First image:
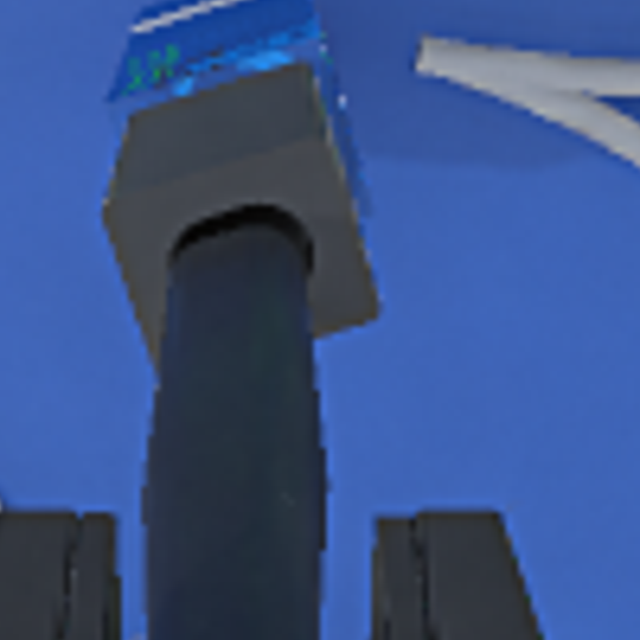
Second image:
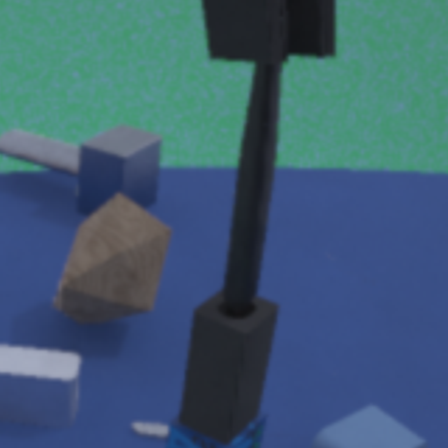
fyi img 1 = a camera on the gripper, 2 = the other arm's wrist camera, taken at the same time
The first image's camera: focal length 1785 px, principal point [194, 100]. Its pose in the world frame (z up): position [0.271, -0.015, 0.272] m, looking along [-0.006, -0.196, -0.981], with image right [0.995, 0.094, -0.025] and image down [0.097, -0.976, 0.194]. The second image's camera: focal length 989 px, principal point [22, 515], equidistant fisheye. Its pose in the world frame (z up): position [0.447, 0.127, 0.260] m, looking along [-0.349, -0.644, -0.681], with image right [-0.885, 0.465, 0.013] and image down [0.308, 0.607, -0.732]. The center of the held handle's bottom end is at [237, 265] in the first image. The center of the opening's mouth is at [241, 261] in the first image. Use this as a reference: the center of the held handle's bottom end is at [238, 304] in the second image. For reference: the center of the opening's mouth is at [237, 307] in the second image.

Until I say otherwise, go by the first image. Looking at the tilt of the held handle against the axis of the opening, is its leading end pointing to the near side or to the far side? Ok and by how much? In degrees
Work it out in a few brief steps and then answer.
If it were straight, the held handle would be seen about 16° from end-on
It's seen about 18° from end-on
Its tail end leans 18 - 16 = 2° to the far side, so its leading end points to the near side
Answer: 2 degrees to the near side

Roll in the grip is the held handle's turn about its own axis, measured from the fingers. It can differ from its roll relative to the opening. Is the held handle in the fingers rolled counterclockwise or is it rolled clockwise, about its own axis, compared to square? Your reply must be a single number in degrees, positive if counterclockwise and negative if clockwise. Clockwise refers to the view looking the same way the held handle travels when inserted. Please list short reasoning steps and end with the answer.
Across its leading end, its midline runs from [198, 277] to [275, 254]
Square in the fingers, that would run from [196, 265] to [277, 265]
So it's rolled about 17° counterclockwise
Answer: 17
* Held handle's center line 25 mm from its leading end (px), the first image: [236, 364]
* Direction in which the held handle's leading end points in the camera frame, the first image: [0.03, -0.21, 0.98]
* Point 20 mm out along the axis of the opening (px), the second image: [246, 247]
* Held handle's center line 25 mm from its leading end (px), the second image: [248, 227]
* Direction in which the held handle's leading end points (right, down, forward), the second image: [0.00, 0.74, 0.67]
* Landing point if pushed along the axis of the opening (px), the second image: [237, 307]
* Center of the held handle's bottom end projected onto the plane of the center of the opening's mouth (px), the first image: [237, 262]

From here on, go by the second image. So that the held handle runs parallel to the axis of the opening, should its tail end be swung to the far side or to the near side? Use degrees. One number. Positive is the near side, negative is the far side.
1
